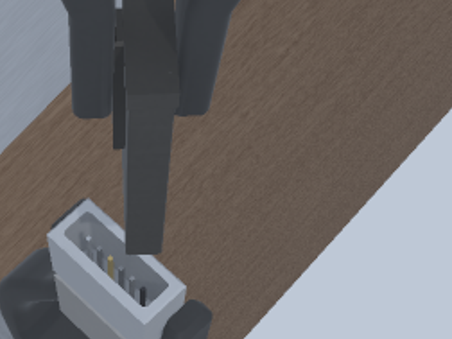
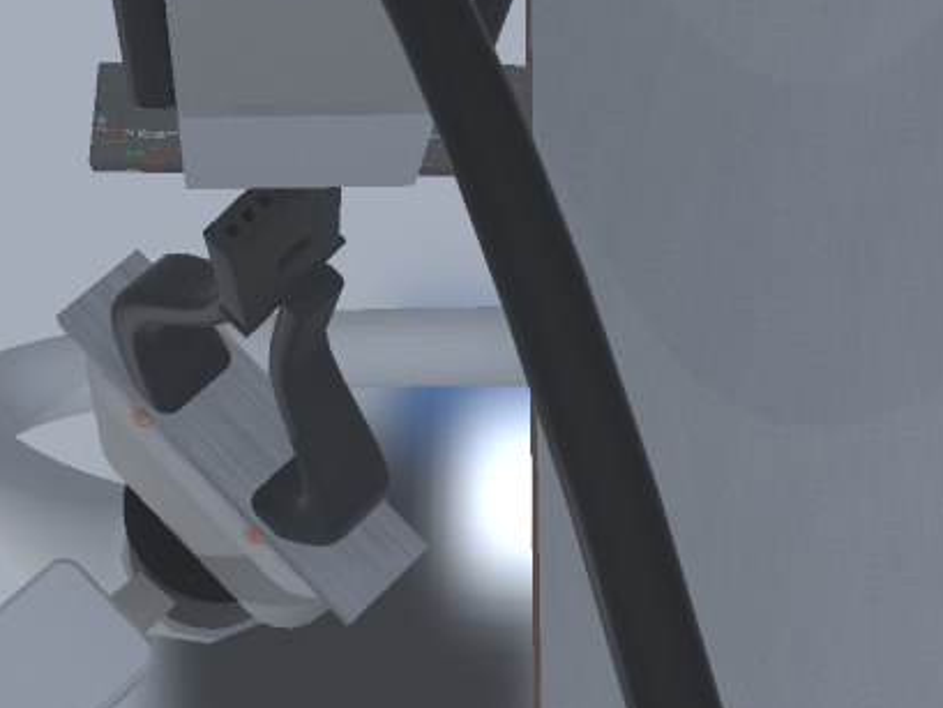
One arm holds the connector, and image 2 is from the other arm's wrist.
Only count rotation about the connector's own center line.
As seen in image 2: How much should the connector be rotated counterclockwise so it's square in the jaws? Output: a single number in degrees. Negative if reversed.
0
